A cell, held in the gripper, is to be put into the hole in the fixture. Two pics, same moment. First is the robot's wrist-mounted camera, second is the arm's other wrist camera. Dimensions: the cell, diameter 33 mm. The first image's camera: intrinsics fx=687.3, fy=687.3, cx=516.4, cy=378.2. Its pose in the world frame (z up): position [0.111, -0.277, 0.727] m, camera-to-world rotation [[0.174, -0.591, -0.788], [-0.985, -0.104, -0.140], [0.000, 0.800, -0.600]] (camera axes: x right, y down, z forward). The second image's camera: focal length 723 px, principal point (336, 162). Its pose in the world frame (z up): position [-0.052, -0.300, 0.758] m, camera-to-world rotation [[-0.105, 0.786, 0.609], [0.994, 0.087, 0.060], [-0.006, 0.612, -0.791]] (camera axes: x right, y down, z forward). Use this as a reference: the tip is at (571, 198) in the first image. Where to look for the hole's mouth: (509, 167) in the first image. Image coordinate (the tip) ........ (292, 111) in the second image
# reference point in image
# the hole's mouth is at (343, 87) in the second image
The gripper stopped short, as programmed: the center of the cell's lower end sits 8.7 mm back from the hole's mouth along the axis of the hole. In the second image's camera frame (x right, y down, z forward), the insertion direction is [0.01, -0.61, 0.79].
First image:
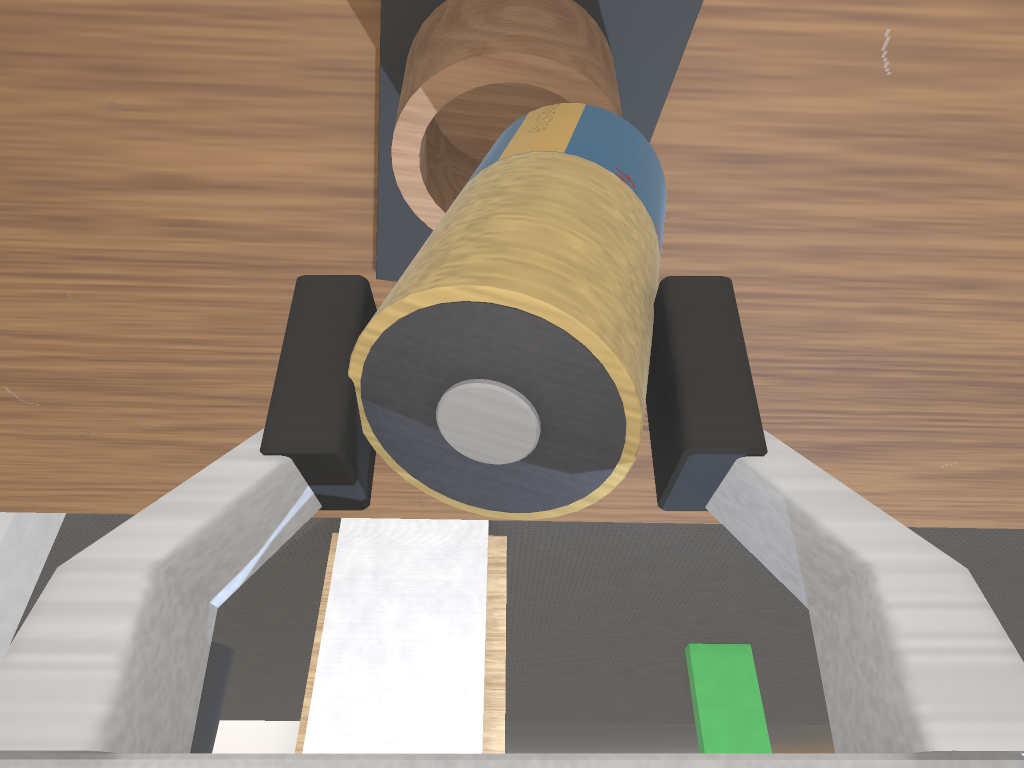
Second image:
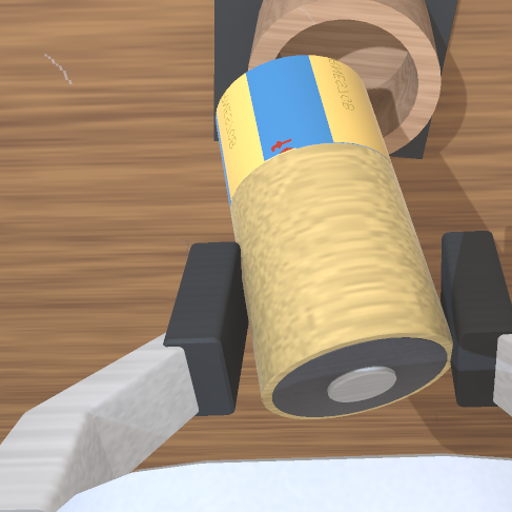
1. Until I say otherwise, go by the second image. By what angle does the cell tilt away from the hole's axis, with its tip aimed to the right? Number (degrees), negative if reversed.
-13.9
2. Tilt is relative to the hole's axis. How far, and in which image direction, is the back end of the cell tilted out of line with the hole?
13.9° to the right
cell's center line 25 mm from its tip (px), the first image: (547, 264)
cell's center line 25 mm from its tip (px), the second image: (316, 204)
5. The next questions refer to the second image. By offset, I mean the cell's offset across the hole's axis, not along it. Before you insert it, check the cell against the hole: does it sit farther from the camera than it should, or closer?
Farther
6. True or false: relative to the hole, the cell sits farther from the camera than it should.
True
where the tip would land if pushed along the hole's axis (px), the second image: (294, 89)
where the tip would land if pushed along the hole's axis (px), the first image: (569, 168)
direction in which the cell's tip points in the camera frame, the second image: [-0.22, -0.77, 0.60]
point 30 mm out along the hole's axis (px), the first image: (508, 283)
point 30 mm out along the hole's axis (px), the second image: (344, 170)
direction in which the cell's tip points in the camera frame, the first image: [0.21, -0.60, 0.77]
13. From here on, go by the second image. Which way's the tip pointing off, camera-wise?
Toward the camera.
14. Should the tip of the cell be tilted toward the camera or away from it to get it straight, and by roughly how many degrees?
Away from the camera, 13.8°
